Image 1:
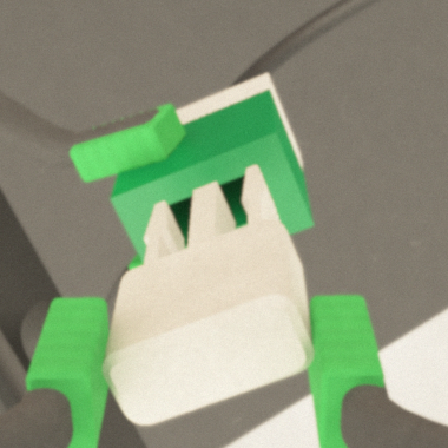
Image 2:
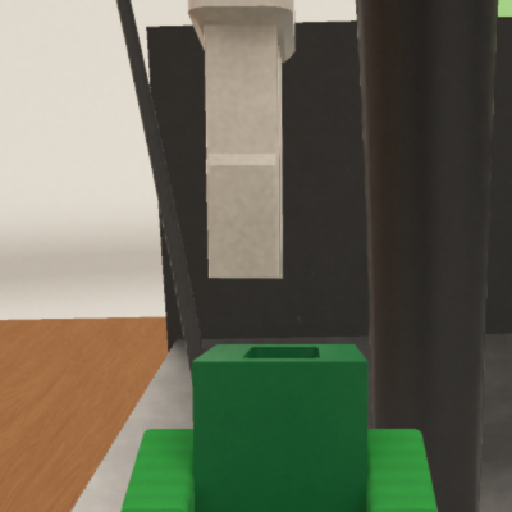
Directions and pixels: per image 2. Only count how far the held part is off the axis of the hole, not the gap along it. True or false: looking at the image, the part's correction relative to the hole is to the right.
True

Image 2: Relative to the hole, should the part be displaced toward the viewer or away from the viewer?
Toward the viewer

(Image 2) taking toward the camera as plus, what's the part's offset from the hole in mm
-2.2 mm
